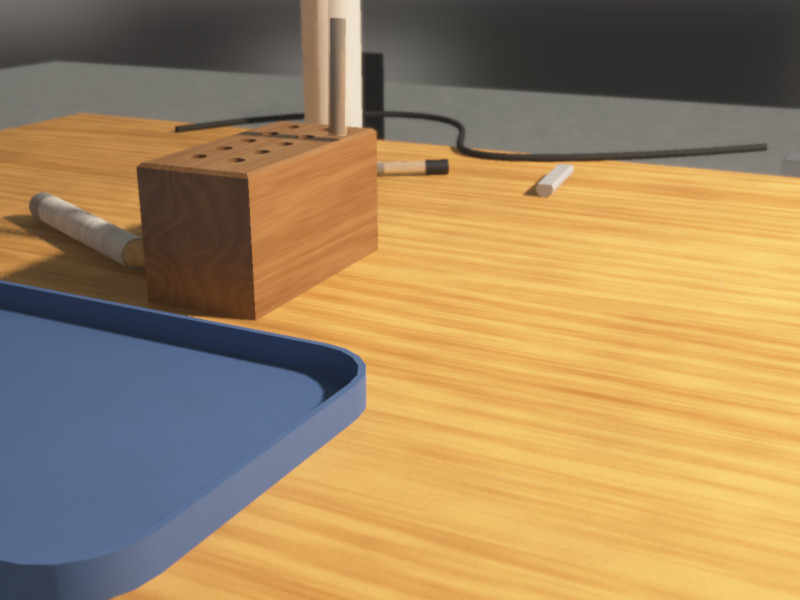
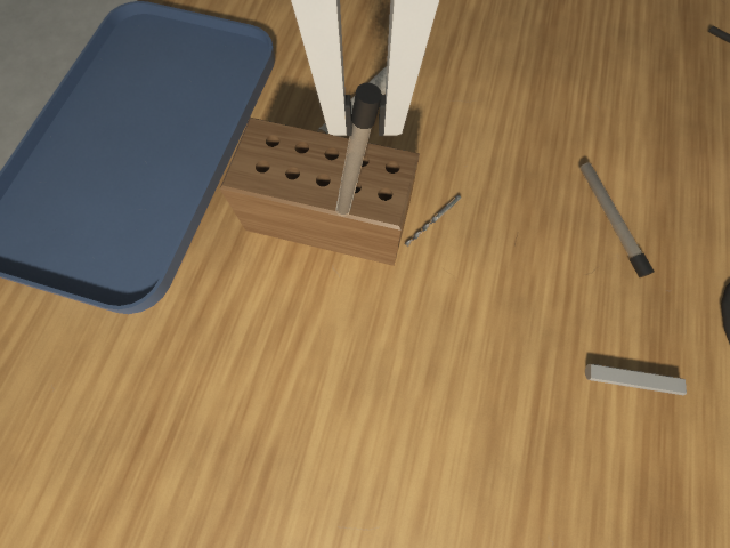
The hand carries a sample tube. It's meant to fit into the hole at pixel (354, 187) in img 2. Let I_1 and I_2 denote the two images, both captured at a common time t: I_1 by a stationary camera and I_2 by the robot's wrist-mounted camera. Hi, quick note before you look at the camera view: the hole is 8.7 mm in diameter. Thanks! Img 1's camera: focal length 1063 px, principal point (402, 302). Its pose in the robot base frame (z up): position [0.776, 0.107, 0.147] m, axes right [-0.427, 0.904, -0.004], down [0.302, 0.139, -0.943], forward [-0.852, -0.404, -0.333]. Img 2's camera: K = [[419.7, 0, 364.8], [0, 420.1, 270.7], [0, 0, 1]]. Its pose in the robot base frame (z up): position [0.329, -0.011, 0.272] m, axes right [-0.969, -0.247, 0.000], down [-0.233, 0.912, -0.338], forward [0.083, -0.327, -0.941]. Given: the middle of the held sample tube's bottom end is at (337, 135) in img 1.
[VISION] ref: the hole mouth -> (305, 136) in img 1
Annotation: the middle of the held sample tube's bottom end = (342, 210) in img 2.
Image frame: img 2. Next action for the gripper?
Tilt the sample tube's back end 9° left, pivoting on its bottom. Move the sample tube 7.5 mm right and 15.9 mm farther from the camera. Then slide it straight in.
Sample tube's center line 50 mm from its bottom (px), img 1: (337, 18)
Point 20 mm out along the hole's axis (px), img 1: (303, 91)
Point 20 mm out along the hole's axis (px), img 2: (353, 167)
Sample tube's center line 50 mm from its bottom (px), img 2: (354, 158)
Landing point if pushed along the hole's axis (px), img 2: (342, 212)
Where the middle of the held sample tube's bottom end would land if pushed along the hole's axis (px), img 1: (337, 140)
